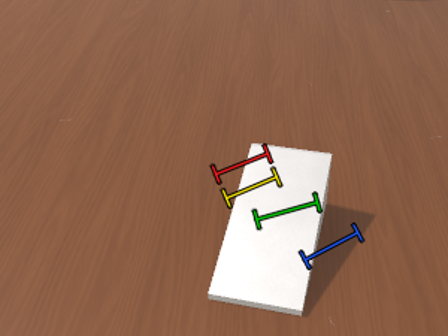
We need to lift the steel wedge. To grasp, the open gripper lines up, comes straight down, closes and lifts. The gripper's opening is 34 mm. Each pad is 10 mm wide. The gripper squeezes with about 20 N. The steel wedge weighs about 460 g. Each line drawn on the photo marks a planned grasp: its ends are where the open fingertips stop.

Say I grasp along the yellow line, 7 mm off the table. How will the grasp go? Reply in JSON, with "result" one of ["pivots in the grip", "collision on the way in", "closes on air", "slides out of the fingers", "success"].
{"result": "slides out of the fingers"}
